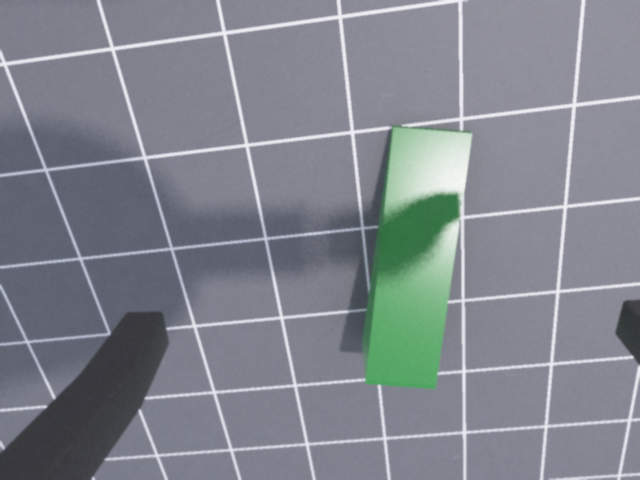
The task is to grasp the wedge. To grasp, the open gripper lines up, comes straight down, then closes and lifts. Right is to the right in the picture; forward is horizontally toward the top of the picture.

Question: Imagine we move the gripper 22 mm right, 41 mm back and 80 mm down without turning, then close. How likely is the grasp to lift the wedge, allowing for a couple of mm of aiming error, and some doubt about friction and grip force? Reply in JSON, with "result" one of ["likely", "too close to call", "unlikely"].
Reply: {"result": "likely"}

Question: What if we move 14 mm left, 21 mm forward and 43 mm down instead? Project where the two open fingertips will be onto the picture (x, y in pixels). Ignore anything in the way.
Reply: [149, 176] and [513, 163]

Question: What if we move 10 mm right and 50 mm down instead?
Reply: [244, 232] and [575, 221]

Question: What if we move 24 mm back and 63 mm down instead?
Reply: [224, 274] and [515, 266]
